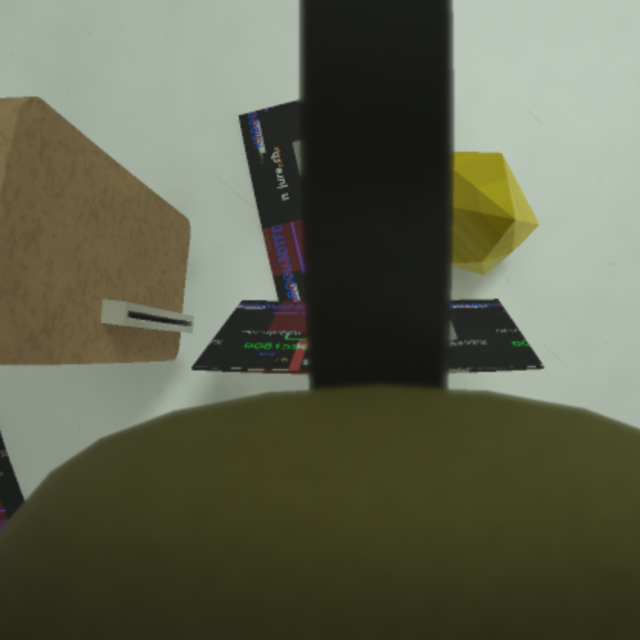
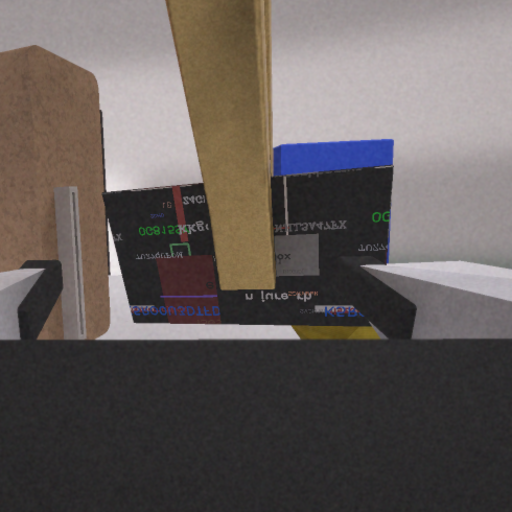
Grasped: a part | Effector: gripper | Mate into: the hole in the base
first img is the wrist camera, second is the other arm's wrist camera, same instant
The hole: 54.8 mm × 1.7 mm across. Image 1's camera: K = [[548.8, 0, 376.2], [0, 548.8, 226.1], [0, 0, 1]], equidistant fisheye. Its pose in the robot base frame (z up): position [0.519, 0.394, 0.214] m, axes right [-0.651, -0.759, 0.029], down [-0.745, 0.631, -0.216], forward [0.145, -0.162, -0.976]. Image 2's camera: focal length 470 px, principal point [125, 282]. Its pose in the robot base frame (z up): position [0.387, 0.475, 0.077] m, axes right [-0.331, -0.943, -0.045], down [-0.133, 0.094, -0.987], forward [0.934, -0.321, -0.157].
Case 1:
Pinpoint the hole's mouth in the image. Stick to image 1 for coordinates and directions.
[164, 320]

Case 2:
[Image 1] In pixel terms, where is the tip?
[220, 329]

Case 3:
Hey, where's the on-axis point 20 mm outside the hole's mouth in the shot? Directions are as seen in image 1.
[228, 326]

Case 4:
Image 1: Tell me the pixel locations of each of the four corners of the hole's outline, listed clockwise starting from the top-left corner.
[129, 311], [191, 321], [190, 326], [128, 317]

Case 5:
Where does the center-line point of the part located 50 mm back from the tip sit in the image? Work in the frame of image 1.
[393, 331]

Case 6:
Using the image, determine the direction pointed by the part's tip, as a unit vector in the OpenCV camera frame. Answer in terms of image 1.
[-1.00, 0.01, 0.00]

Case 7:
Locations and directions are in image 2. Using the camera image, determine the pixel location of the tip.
[119, 262]

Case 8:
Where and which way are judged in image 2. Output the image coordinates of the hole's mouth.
[78, 265]

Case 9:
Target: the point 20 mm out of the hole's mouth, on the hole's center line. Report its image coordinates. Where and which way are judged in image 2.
[125, 265]

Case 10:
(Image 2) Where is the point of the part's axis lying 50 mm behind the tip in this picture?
[261, 257]

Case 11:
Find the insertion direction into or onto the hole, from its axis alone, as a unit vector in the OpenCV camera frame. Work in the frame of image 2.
[-0.91, -0.02, 0.42]

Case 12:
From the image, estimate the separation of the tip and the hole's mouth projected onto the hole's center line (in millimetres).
17.9 mm

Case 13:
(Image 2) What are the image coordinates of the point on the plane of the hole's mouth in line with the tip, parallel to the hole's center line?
[76, 262]

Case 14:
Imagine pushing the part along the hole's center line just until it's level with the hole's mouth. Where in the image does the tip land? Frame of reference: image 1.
[162, 323]

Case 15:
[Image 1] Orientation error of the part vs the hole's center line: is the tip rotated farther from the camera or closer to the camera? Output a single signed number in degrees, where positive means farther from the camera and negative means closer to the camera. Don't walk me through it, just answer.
+2

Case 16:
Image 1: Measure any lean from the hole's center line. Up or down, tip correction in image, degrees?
Up 4°

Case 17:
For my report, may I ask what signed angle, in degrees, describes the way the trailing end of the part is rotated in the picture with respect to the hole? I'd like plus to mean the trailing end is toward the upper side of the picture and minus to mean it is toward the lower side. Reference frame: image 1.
+4°

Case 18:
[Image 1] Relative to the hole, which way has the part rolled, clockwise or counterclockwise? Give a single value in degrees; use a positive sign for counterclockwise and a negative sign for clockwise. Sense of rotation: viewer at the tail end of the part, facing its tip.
+23

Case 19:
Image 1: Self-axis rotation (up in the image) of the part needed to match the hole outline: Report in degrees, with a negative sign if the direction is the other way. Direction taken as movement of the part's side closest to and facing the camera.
+23

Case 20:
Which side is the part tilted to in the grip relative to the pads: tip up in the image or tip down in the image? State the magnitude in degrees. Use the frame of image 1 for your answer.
0°

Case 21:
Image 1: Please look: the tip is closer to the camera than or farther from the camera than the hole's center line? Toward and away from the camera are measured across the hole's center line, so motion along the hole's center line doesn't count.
closer

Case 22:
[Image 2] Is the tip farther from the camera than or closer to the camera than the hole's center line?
closer
